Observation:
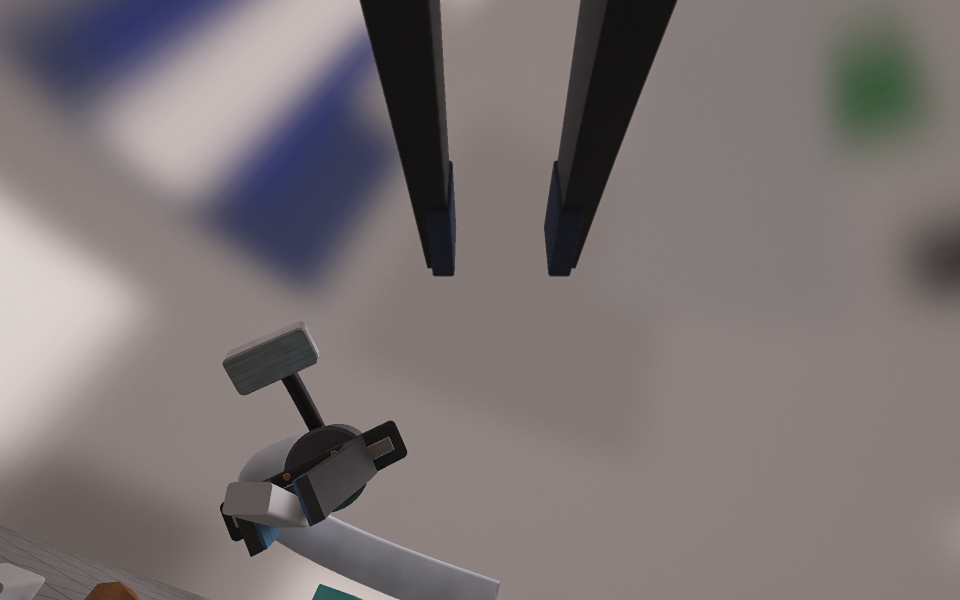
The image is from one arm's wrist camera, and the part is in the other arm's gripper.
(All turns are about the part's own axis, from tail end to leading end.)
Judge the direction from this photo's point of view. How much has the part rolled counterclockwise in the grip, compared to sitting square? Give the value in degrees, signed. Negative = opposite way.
-27
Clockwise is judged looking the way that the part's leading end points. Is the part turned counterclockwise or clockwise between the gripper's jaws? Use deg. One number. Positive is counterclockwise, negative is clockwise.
27
